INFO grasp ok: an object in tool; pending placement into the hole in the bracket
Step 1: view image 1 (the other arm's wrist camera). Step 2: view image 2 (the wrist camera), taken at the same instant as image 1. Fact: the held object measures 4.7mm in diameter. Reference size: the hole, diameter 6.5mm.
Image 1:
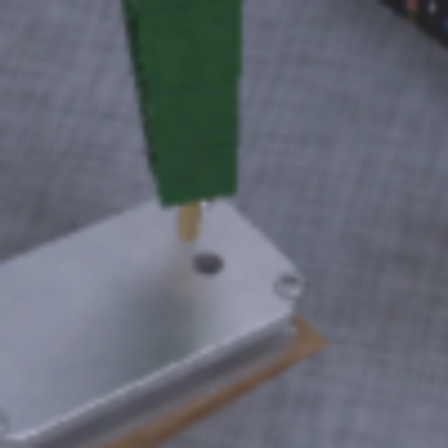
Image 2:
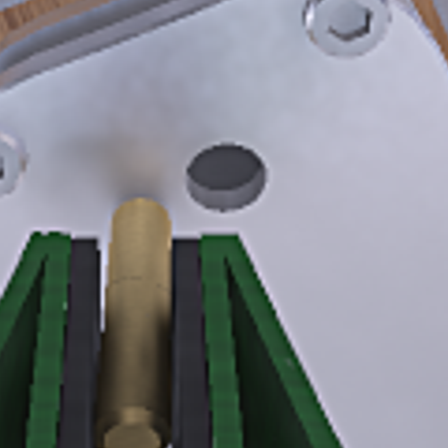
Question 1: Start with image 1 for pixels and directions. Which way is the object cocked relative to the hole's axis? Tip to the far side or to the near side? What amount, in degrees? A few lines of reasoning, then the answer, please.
Tip at [187, 236]
10 mm back along its center line: [190, 197]
If it were straight, that would be at [190, 198]
The difference has a component of 0.7 px to the far side
At about 3.3 px/mm, that's 0.7 / 3.3 = 0.2 mm
Its back end leans asin(0.2 / 10) = 1° that way, so its tip points to the near side
Final answer: Near side, 1°

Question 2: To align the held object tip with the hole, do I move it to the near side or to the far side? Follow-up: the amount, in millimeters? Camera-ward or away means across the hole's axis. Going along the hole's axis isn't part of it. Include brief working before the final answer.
Image 1: tip at [187, 236], hole at [208, 263]
Image 2: tip at [141, 219], hole at [226, 178]
Let g be the gap along the axis, d the offset away from image 1's camera, and s the offset to the right in image 1
s ≈ -4.7 mm
In image 1 it looks 5.0 mm out along the axis: 0.74 g + 0.67 d + 0.01 s = 5.0
In image 2 it looks -7.1 mm across the axis (right is positive): -0.92 d + 0.39 s = -7.1
Solving: g = 1.6 mm, d = 5.7 mm
Final answer: Near side, 5.7 mm

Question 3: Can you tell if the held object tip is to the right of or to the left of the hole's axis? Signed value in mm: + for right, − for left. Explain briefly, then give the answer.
Tip at [187, 236], hole at [208, 263]
Gap along the axis ≈ 1.6 mm
Pushed straight in, it lands at [187, 242]
Its miss has a component of 23.0 px left
Scale that way ≈ 4.92 px/mm
Offset = 23.0 / 4.92 = 4.7 mm
Final answer: -4.7

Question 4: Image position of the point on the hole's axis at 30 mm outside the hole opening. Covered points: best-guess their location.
[220, 144]

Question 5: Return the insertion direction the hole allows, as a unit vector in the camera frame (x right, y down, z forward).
[-0.08, 0.62, 0.78]

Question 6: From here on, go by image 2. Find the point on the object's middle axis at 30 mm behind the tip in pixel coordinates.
[131, 441]

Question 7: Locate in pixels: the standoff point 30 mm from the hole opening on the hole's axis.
[256, 389]

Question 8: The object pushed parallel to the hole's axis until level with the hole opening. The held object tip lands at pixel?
[141, 209]
